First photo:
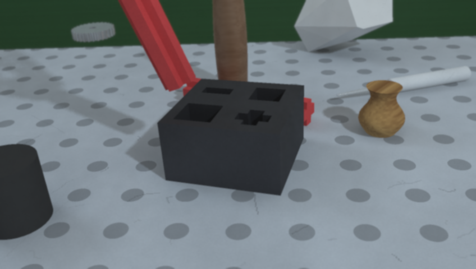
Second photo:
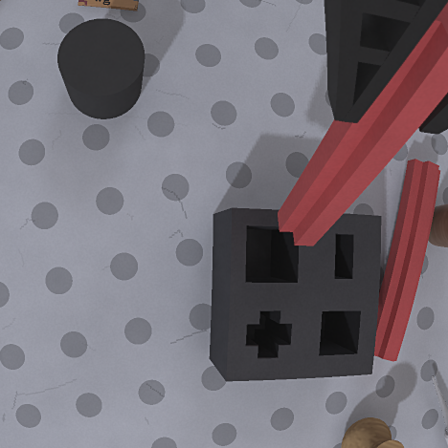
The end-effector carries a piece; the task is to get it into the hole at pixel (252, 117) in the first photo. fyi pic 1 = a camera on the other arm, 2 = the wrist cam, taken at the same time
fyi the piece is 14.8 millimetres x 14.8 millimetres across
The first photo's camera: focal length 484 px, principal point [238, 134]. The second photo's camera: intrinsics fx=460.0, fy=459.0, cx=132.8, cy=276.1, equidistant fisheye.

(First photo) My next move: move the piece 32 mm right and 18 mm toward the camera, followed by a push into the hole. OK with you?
Not yet. Tilt the piece's back end 20 degrees right and 6 degrees toward the camera, pivoting on its tip. Then make that move, and slide it straight in.
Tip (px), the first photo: [180, 83]
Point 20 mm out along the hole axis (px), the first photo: [251, 75]
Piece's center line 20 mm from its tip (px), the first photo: [161, 45]
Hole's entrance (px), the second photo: [269, 334]
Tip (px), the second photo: [301, 222]
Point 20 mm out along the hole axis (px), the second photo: [290, 347]
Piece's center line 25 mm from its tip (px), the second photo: [330, 184]
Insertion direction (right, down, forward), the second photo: [-0.02, -0.07, 1.00]
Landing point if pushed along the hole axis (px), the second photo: [288, 224]
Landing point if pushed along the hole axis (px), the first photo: [183, 106]
